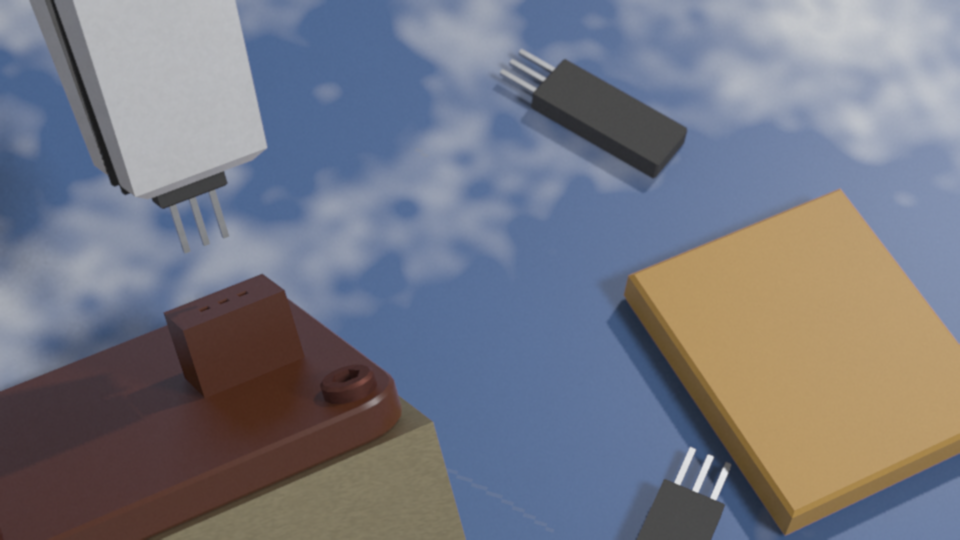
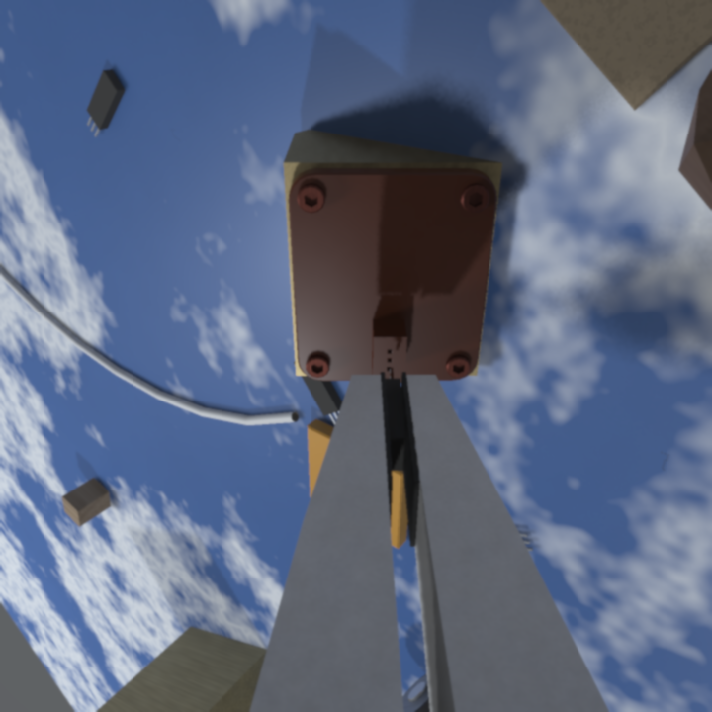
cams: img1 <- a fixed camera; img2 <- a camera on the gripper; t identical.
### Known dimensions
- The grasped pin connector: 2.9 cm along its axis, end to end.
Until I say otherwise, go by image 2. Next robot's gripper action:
It's lined up and straight, so slide it straight in.

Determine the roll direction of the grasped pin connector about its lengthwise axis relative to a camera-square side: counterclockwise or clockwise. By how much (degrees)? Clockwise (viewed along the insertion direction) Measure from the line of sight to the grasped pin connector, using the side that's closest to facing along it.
5° clockwise
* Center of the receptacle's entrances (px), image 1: (223, 301)
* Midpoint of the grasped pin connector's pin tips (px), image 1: (206, 244)
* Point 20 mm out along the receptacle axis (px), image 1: (176, 150)
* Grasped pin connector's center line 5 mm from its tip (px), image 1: (194, 206)
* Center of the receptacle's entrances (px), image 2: (389, 360)
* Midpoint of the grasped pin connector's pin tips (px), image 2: (391, 377)
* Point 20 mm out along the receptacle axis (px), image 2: (393, 407)
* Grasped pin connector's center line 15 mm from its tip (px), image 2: (393, 414)
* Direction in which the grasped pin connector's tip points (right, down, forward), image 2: [0.01, -0.52, 0.85]
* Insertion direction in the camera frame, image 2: [0.00, -0.52, 0.85]
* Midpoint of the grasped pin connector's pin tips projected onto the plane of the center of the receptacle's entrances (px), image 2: (389, 360)
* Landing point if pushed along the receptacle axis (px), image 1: (224, 301)
